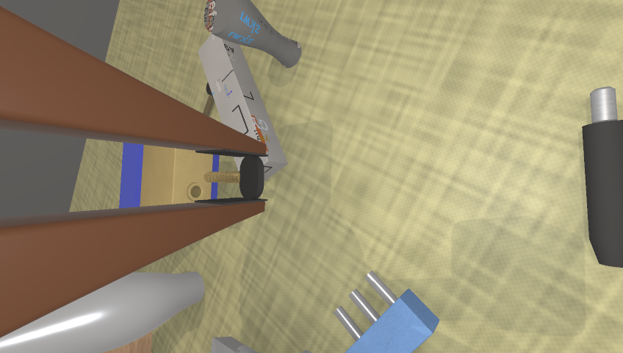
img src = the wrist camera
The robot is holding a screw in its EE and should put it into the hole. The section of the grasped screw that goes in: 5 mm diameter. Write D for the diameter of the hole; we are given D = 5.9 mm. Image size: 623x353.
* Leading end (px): (208, 176)
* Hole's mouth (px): (196, 191)
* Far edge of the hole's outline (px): (201, 191)
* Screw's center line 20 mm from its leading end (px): (232, 177)
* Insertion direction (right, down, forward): [-0.83, -0.01, 0.56]
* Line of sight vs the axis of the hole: 33.3°
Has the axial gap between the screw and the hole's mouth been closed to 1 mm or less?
No
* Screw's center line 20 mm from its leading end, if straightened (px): (237, 177)
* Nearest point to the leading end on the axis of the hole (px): (215, 193)
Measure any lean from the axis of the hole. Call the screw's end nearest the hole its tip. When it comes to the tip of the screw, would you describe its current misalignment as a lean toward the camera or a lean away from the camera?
Away
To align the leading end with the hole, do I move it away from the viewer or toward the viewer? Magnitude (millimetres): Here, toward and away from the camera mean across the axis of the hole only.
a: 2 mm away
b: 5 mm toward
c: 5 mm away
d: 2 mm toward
c
